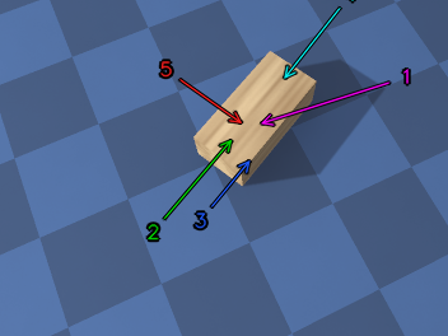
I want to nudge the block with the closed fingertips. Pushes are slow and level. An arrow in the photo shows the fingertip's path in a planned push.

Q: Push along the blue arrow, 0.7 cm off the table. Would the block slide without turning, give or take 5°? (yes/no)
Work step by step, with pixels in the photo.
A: The push goes from [211, 206] to [248, 161].
In the photo, it goes mostly up.
The center of mass is at [256, 118].
The push's line passes right of the center of mass.
Pushing up, right of the center of mass, turns it counterclockwise.
Answer: no
